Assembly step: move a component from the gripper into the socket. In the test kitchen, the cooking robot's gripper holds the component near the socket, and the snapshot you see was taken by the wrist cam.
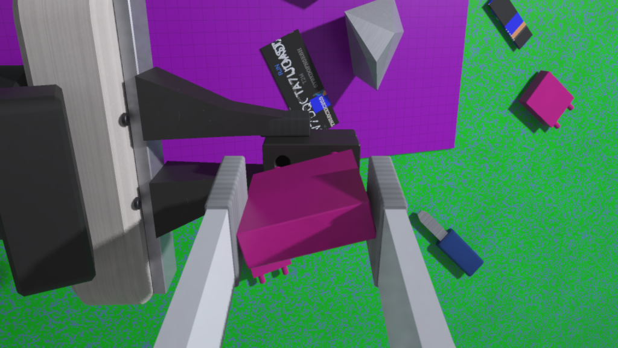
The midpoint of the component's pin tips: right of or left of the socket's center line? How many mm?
left, 2.1 mm
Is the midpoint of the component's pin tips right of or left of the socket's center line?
left
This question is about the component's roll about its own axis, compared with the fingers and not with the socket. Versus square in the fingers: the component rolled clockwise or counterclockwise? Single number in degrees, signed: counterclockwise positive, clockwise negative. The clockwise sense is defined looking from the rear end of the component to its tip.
14.9
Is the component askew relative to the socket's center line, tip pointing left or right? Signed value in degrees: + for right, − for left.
-0.8
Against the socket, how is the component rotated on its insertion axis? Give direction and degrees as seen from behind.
Anticlockwise 14.9°
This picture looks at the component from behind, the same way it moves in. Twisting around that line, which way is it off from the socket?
Counterclockwise.
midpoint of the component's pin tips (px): [305, 165]
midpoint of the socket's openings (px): [311, 163]
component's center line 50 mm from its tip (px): [306, 224]
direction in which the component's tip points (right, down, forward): [-0.01, -0.35, 0.94]
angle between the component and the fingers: 8.1 degrees
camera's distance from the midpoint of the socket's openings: 17.5 cm
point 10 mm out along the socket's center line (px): [311, 172]
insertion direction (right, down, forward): [0.00, -0.35, 0.94]
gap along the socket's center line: 2.0 mm
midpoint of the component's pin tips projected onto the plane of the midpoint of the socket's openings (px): [305, 163]
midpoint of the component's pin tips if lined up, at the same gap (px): [311, 164]
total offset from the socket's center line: 2.1 mm
